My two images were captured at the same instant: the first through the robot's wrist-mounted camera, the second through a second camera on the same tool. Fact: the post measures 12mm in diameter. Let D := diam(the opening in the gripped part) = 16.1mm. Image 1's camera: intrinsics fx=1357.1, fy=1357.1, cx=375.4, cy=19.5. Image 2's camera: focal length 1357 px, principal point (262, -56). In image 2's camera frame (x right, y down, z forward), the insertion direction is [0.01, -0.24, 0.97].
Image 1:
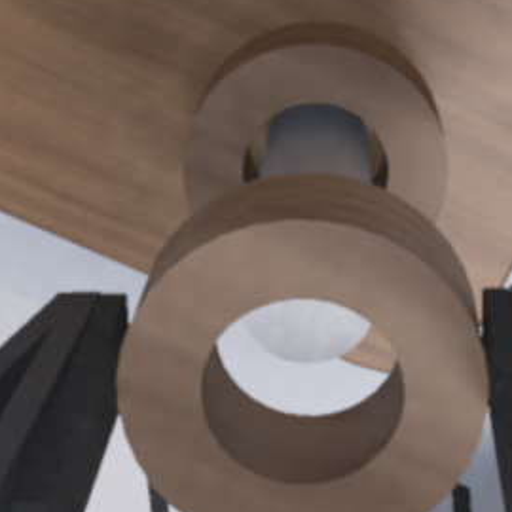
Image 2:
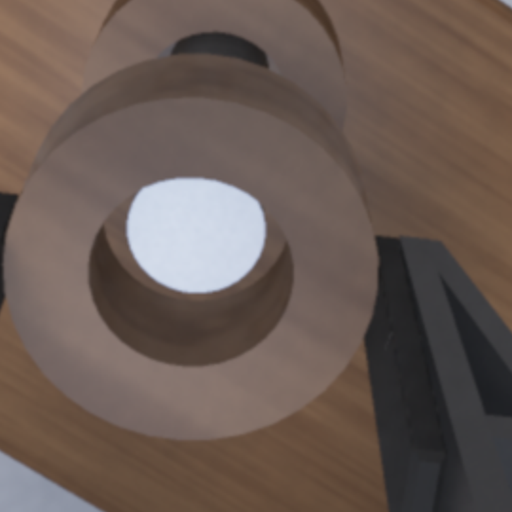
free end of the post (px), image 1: (307, 301)
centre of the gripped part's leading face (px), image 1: (308, 331)
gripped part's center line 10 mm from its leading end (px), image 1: (303, 389)
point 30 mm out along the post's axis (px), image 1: (295, 501)
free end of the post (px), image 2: (196, 229)
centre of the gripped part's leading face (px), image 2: (196, 215)
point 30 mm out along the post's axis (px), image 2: (168, 430)
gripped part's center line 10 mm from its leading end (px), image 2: (191, 270)
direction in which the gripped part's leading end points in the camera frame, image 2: [0.00, -0.24, 0.97]
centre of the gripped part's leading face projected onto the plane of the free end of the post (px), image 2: (197, 207)
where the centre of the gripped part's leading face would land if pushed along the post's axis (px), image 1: (309, 323)
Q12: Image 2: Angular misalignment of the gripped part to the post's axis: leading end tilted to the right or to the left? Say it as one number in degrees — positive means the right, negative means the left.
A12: -1
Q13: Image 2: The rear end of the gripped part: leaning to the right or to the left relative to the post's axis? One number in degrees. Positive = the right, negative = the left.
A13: 1
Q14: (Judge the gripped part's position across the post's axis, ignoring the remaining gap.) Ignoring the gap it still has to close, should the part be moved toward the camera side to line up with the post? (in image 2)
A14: No
